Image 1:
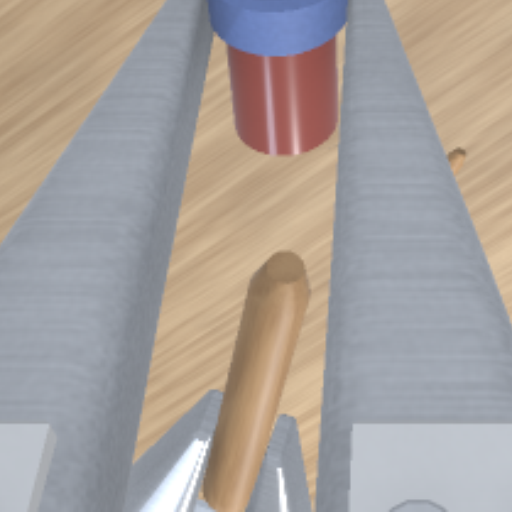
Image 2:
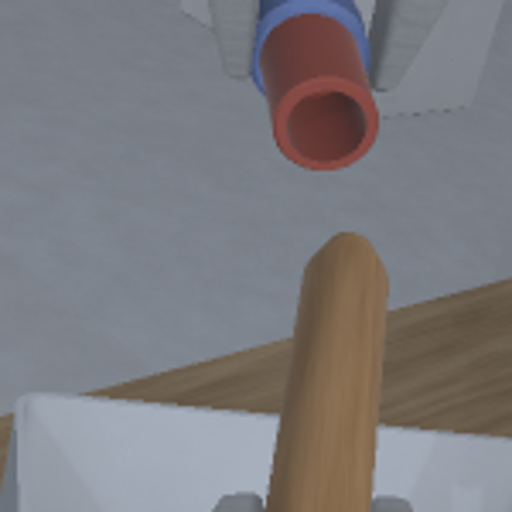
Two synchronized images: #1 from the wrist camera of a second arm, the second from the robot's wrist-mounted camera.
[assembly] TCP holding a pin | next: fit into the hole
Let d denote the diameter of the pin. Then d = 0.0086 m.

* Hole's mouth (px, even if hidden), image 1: (286, 119)
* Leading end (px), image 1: (285, 266)
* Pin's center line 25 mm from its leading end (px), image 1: (258, 370)
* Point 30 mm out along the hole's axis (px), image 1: (296, 275)
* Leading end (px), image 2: (349, 253)
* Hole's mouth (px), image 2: (326, 126)
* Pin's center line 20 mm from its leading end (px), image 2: (334, 374)
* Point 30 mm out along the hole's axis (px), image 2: (364, 277)
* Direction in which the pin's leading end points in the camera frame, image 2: [-0.02, -0.64, 0.77]
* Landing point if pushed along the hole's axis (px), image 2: (316, 119)
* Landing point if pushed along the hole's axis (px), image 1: (275, 124)
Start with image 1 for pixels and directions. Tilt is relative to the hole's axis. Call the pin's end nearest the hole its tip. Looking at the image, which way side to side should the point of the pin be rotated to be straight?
Left
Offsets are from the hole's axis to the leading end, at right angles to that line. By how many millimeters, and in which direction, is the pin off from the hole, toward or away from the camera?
0.7 mm toward the camera
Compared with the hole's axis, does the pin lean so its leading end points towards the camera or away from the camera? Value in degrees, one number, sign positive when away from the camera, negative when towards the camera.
-2
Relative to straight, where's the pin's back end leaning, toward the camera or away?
It's leaning away from the camera.
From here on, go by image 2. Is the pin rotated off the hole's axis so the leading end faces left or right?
Right
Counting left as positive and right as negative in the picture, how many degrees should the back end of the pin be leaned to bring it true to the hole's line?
-11°
